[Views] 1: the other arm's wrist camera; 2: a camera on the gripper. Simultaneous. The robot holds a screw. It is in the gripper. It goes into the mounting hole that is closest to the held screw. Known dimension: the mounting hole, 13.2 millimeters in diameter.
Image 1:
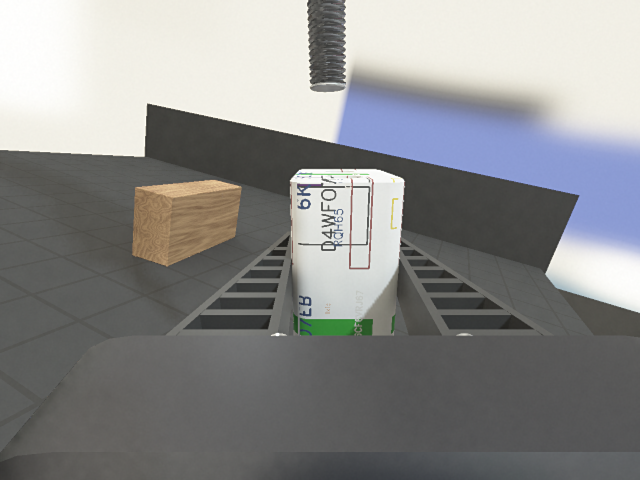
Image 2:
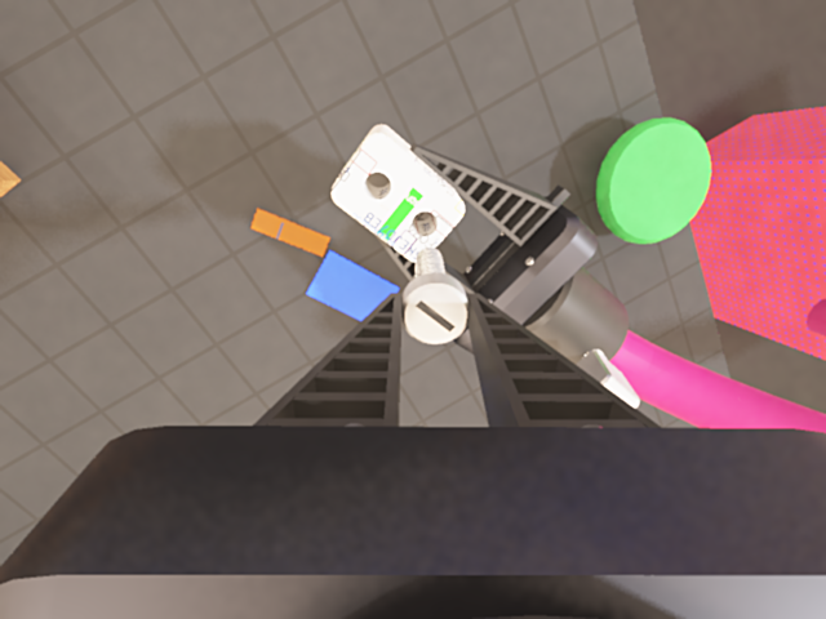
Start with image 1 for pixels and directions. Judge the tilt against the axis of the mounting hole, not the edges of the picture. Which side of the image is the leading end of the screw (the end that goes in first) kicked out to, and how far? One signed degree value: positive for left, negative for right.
-2°
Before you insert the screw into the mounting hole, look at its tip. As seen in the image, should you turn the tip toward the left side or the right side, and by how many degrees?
The left side, 2 degrees
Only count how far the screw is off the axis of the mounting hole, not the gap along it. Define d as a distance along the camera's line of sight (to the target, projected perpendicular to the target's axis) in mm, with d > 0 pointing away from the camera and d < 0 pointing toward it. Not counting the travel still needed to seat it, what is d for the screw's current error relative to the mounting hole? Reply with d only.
-5
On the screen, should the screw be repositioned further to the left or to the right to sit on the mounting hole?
It should be repositioned further to the right.
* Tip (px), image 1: [327, 89]
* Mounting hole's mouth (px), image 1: [344, 176]
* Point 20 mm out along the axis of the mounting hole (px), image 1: [346, 117]
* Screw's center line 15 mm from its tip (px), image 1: [326, 36]
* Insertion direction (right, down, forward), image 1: [0.00, 0.96, 0.28]
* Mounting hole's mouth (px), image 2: [424, 224]
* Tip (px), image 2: [428, 259]
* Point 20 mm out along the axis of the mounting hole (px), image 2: [427, 235]
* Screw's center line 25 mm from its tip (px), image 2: [431, 281]
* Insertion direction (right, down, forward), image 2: [-0.04, -0.46, 0.89]
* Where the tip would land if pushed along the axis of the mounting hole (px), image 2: [424, 240]
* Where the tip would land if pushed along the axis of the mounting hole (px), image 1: [327, 178]
